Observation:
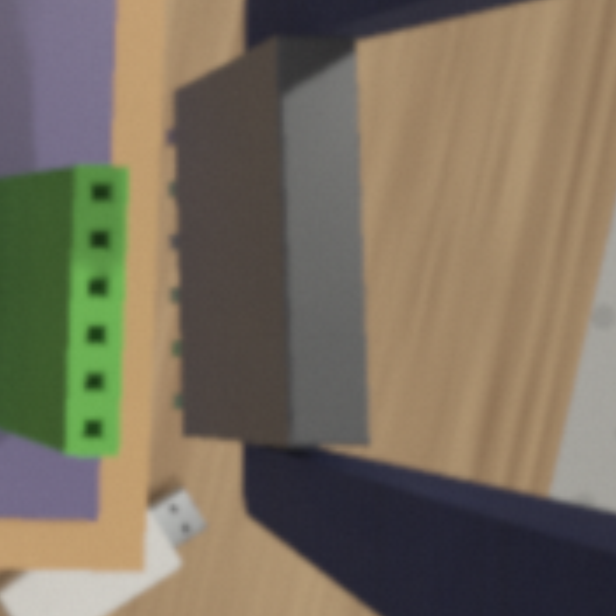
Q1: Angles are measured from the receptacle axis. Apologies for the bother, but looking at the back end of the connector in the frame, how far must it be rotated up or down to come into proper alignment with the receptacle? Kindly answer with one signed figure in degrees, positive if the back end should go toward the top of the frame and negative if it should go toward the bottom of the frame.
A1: -4.4°
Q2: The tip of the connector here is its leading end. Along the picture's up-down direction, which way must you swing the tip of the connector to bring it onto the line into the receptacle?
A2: Upward
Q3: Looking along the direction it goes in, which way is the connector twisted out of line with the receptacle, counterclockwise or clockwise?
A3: It's twisted 1.9° counterclockwise out of line.
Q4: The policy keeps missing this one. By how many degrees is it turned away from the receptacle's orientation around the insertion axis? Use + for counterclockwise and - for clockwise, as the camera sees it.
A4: 1.9°
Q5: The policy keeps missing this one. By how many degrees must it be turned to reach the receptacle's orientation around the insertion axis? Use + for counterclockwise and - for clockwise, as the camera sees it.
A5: -1.9°
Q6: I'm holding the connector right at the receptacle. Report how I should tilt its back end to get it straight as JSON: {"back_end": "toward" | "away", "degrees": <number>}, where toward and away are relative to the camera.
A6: {"back_end": "away", "degrees": 3.5}
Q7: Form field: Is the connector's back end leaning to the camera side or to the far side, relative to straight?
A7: The back end leans 3.5° to the camera side.
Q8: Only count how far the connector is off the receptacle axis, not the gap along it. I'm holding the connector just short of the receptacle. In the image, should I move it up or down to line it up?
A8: down
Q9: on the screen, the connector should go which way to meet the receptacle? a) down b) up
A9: a
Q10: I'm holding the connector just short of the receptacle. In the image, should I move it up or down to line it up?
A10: down
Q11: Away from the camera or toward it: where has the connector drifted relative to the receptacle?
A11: Away from it
